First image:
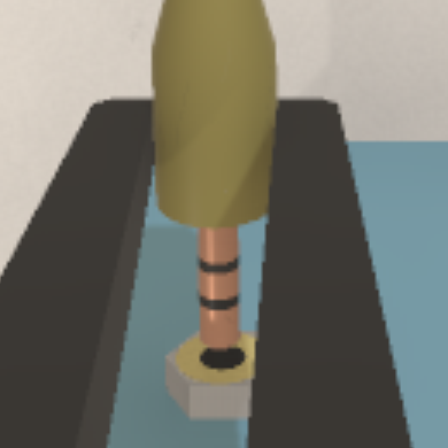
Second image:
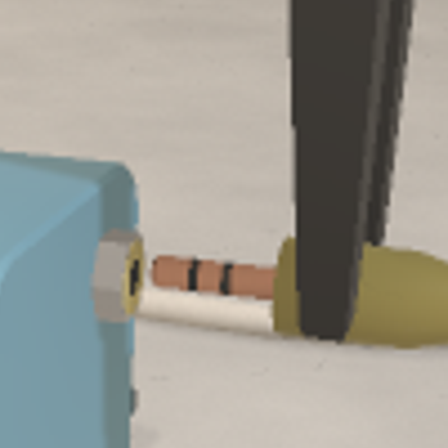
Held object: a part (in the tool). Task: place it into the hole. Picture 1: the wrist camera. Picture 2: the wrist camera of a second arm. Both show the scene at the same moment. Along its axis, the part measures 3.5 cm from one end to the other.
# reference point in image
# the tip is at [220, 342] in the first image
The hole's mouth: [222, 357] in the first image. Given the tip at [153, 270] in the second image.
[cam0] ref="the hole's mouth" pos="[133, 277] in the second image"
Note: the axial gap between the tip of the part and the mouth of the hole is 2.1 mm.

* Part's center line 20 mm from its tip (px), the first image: [215, 134]
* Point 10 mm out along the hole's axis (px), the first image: [220, 256]
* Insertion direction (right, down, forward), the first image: [0.00, 0.95, 0.31]
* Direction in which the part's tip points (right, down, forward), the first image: [0.00, 0.95, 0.31]
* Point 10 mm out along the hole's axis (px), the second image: [225, 287]
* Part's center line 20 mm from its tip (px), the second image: [338, 291]
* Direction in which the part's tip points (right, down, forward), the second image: [-0.95, -0.11, 0.29]
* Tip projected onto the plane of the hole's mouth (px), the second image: [134, 268]
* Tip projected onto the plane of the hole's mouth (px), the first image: [220, 363]
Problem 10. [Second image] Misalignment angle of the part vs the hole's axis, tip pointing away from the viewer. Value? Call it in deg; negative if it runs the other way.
0
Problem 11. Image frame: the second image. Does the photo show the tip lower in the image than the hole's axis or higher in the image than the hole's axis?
Higher
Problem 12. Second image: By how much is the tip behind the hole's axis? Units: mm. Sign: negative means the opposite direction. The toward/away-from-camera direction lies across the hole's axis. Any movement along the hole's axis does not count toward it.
-0.2
